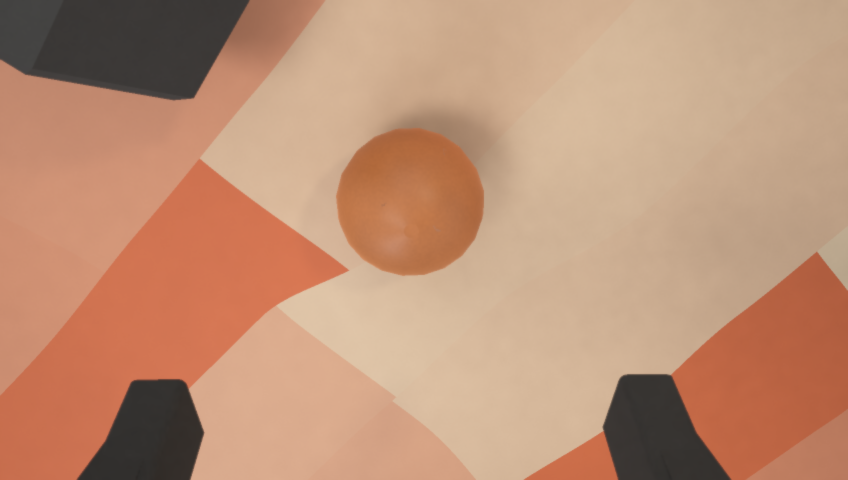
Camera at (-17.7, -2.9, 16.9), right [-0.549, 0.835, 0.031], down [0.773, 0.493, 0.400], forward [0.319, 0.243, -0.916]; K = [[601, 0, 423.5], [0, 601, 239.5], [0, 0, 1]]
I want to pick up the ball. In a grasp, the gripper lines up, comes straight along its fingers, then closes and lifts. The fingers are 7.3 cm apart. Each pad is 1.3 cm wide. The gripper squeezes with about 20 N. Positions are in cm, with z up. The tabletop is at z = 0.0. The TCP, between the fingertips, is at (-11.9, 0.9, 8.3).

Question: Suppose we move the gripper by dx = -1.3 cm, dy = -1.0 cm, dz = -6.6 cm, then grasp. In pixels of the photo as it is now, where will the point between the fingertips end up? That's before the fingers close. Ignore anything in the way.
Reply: (397, 195)

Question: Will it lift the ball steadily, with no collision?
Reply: Yes.
